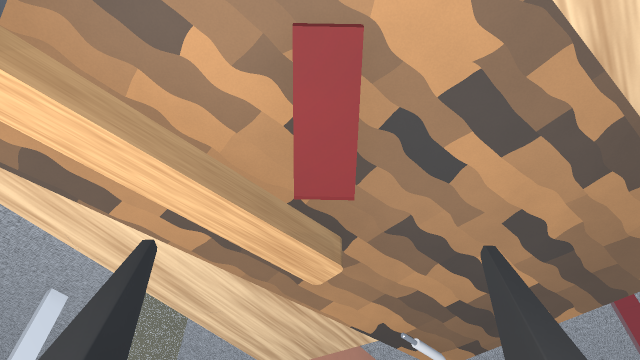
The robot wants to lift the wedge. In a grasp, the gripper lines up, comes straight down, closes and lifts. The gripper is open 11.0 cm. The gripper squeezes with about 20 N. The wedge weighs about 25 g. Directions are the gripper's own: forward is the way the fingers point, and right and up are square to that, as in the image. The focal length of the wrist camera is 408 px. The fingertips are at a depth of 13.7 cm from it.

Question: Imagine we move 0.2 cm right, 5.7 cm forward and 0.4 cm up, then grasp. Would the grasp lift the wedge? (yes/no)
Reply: yes

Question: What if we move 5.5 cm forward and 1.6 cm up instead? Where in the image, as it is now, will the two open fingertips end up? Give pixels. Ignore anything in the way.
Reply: [187, 112] and [455, 117]

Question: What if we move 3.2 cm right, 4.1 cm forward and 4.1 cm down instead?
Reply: [271, 230] and [500, 234]
